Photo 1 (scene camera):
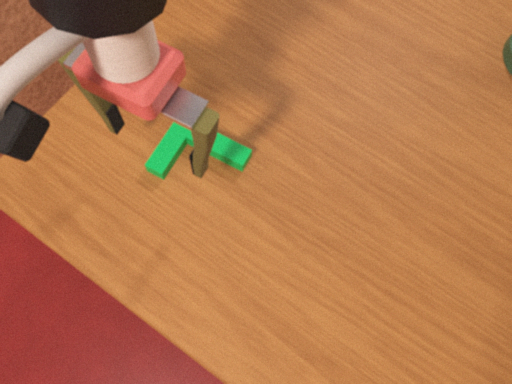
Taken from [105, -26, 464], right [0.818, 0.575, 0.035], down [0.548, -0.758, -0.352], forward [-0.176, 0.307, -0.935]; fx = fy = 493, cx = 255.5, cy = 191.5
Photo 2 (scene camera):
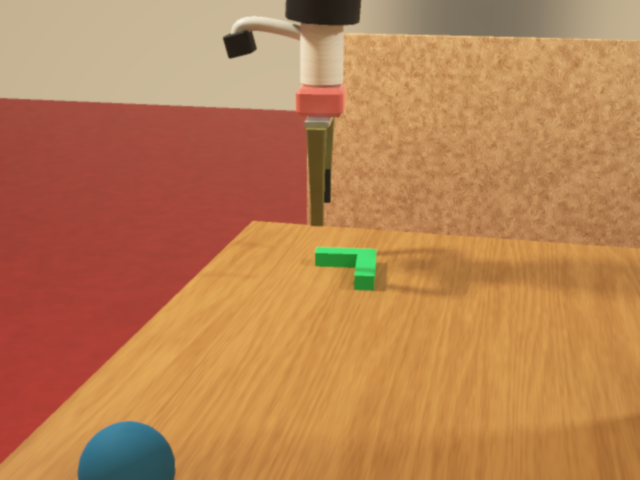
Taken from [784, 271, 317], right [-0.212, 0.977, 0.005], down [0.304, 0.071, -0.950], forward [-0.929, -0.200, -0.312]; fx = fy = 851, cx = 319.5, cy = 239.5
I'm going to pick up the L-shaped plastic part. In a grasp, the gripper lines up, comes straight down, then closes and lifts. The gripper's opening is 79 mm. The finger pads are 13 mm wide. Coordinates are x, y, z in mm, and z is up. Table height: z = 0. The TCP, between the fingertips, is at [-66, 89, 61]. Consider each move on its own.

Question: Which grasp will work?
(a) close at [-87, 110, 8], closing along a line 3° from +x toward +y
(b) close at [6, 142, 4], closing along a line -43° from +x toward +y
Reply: (a)

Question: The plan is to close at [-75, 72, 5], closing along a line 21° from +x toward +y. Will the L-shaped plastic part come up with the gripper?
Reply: No.

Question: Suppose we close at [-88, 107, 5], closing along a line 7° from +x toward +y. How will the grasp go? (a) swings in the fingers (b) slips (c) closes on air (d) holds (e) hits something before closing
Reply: d

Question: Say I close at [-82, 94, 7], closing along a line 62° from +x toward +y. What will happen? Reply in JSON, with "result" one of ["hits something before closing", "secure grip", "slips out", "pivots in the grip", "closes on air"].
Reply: {"result": "hits something before closing"}

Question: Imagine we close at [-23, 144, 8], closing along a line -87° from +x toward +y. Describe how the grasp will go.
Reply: It's held firmly, and lifts cleanly.

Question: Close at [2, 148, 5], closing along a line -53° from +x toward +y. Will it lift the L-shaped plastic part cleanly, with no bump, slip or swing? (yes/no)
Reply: no
